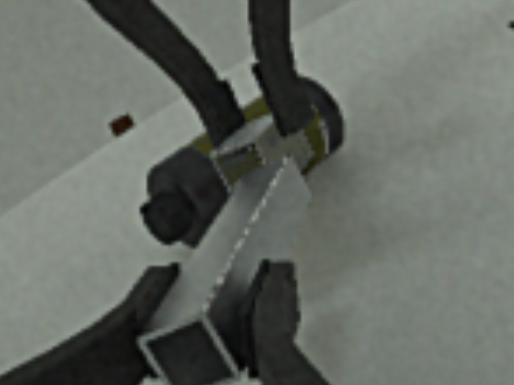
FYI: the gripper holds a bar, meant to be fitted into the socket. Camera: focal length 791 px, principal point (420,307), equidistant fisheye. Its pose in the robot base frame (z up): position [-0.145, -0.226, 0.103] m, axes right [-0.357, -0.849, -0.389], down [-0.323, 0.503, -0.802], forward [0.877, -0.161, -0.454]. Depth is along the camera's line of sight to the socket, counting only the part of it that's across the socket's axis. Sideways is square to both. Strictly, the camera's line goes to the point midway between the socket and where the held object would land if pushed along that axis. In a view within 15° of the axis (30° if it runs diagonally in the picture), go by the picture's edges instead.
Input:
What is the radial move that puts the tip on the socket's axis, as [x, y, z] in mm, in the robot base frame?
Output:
[8.0, 9.8, 5.8]

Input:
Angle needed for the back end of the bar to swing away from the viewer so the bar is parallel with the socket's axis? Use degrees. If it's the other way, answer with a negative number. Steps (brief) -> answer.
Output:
If it were straight, the bar would be seen about 36° from end-on
It's seen about 21° from end-on
Its back end leans 36 - 21 = 15° toward the viewer, so its tip points away from the viewer
Final answer: 15

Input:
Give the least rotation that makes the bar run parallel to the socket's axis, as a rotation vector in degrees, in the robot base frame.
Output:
[-1, -1, -16]

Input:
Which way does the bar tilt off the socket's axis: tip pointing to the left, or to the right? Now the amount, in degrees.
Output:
left, 5°

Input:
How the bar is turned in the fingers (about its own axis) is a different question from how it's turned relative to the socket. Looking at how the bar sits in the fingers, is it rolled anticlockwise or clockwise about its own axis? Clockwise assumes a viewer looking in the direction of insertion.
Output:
anticlockwise

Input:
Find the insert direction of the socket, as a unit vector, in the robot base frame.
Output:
[0.78, -0.63, -0.01]

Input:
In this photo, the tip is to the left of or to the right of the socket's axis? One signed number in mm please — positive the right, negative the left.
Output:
10.1

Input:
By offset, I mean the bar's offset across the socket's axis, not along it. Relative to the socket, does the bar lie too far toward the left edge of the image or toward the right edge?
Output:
It lies too far toward the right edge.
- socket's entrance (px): (244,172)
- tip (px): (279,186)
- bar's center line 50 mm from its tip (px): (242,254)
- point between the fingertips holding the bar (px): (225,290)
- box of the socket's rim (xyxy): [214, 142, 276, 201]
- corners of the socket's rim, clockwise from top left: (214,158), (252,142), (276,187), (237,201)
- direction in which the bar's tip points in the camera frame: [0.01, -0.46, 0.89]
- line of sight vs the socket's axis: 37°
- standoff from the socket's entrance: 5.7 mm
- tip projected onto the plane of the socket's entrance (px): (286,177)
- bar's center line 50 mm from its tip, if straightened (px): (196,276)
